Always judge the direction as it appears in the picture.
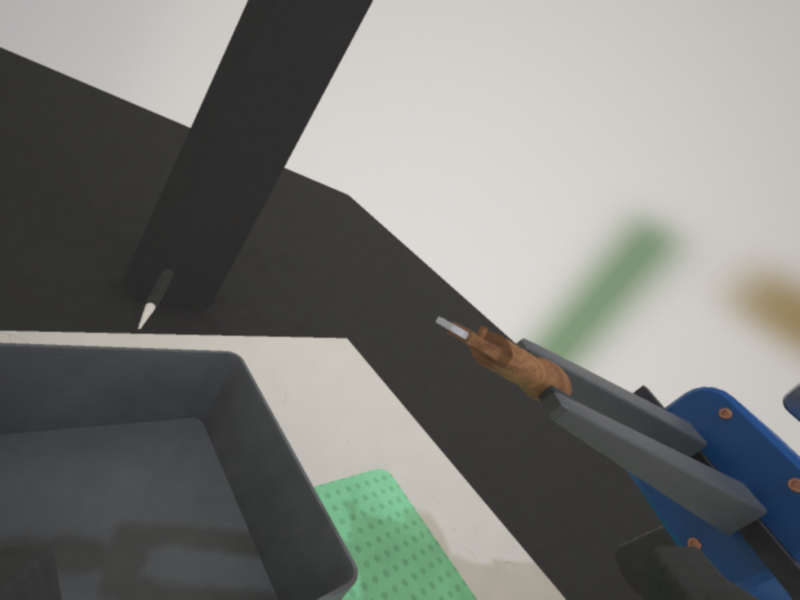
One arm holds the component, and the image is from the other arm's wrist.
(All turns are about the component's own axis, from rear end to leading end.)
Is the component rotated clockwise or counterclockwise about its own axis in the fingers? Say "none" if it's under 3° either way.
Counterclockwise
